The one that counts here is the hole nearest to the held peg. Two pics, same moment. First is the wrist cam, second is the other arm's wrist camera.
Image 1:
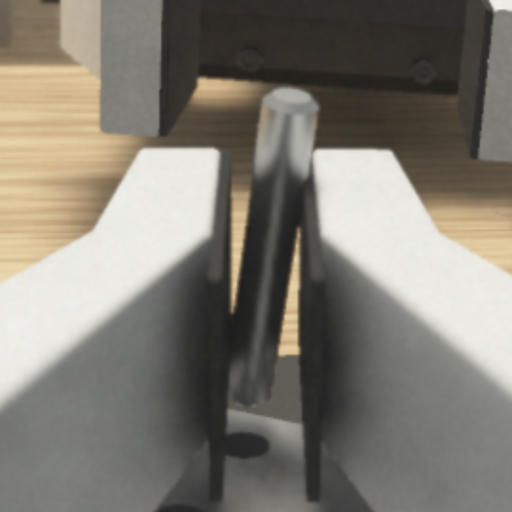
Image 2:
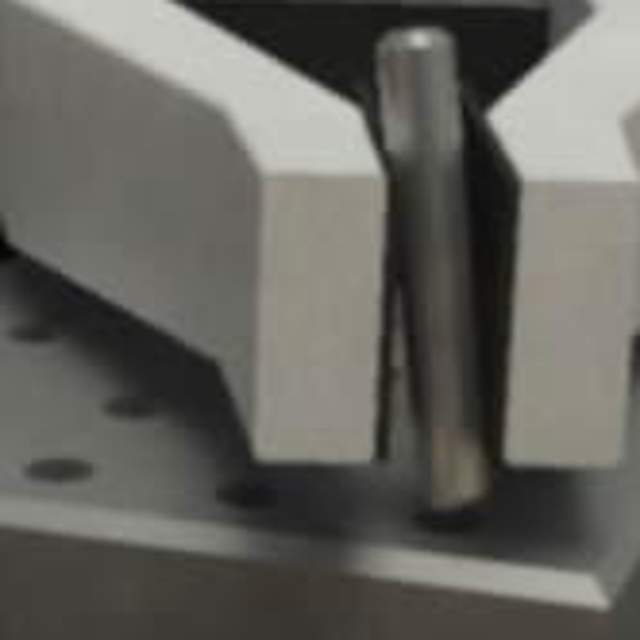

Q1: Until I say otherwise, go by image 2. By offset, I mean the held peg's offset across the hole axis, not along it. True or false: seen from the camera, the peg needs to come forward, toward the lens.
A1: False
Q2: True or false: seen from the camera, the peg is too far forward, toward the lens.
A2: True
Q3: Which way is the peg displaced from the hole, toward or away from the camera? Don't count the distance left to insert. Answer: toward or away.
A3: toward
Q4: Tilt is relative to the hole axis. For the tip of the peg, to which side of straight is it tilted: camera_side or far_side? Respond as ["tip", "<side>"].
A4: ["tip", "camera_side"]
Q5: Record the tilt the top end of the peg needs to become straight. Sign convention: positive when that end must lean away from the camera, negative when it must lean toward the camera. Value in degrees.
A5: -7°
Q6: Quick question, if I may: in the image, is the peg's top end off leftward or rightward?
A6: It is off 7° leftward.
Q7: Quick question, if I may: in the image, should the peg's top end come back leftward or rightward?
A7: It should come back 7° rightward.
